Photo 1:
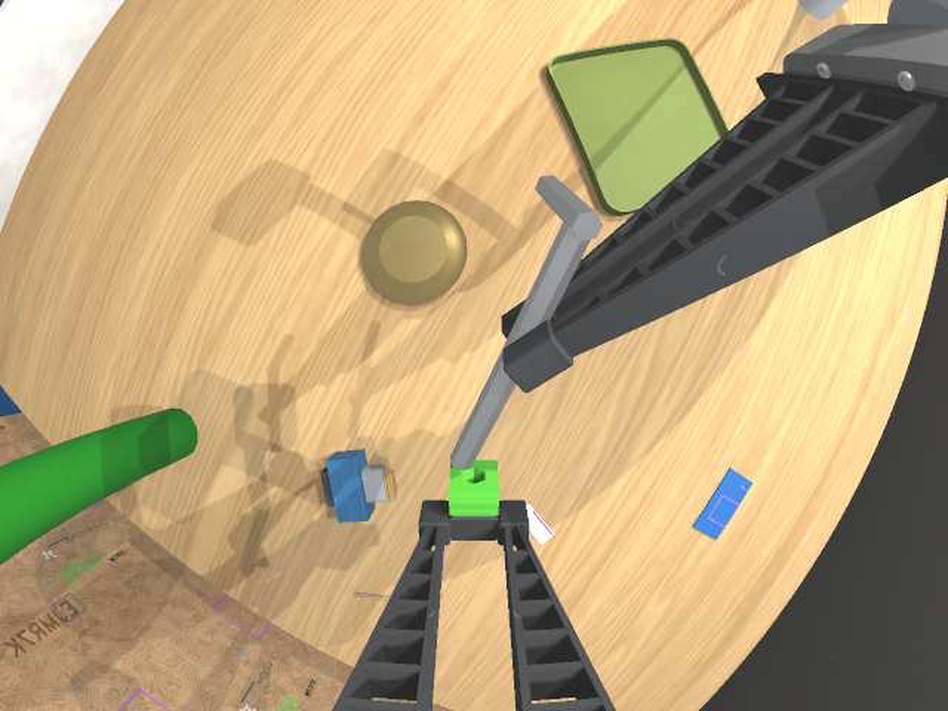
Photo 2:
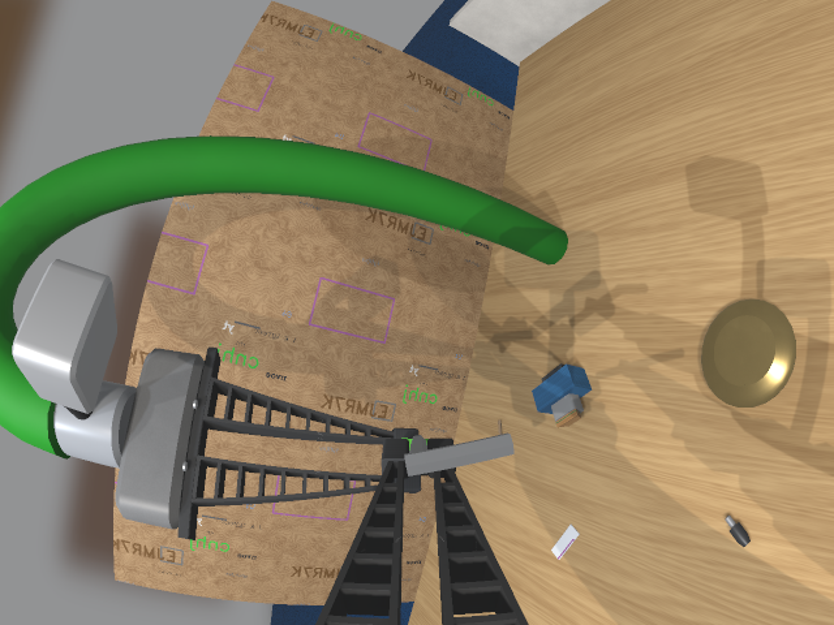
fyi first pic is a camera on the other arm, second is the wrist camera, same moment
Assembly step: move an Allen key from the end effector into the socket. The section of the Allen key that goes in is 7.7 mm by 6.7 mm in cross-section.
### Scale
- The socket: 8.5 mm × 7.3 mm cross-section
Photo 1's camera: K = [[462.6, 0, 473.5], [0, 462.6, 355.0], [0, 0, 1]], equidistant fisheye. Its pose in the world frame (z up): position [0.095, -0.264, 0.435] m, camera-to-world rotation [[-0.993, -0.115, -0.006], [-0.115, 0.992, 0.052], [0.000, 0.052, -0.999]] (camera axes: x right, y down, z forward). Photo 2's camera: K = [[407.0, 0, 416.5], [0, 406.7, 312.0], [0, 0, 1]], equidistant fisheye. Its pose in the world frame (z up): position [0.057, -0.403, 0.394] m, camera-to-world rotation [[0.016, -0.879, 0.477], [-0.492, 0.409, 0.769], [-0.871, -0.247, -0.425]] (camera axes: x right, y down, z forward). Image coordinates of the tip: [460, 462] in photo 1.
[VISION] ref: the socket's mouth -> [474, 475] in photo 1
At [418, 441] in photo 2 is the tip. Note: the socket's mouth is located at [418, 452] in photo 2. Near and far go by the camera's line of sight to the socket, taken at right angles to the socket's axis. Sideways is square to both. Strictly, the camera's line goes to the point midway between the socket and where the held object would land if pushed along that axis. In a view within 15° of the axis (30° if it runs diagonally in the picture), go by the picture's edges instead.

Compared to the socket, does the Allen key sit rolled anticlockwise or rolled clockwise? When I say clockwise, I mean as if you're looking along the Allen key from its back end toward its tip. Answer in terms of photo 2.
Anticlockwise

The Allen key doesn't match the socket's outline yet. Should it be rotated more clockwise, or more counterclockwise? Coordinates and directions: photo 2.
It should be rotated more clockwise.

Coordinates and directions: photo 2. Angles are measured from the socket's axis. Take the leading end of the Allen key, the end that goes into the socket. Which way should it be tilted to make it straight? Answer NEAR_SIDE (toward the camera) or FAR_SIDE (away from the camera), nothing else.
NEAR_SIDE

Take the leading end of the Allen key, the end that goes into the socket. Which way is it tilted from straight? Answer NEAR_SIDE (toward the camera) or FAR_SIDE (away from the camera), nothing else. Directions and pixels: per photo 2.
FAR_SIDE

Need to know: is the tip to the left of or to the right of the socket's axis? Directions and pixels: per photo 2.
Left

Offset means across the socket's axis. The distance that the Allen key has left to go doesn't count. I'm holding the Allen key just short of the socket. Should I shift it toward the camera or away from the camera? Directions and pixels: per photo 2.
I should shift it toward the camera.

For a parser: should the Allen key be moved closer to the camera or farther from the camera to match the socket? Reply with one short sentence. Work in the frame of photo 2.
It should be moved closer to the camera.
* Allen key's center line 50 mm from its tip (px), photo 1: [524, 336]
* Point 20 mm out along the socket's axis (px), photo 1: [474, 424]
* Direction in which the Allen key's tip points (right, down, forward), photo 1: [-0.35, 0.78, 0.52]
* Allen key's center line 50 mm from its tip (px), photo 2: [418, 451]
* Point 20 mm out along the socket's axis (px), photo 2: [424, 442]
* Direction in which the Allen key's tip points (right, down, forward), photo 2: [0.00, 0.24, 0.97]
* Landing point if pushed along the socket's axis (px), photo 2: [416, 444]
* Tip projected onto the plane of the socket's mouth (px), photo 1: [460, 476]
